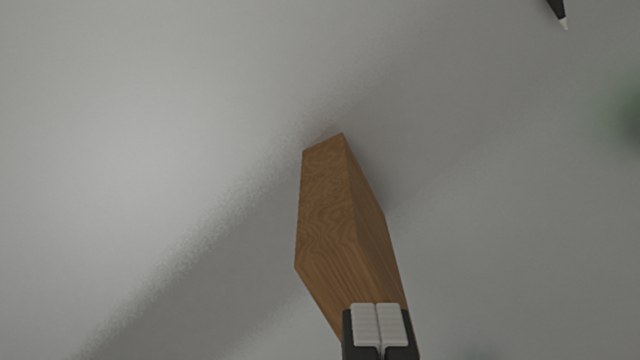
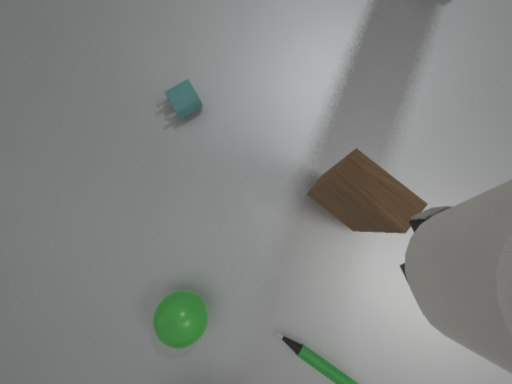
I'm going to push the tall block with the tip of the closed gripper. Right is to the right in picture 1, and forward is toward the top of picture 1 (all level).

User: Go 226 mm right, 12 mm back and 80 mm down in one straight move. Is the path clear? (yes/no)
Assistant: yes
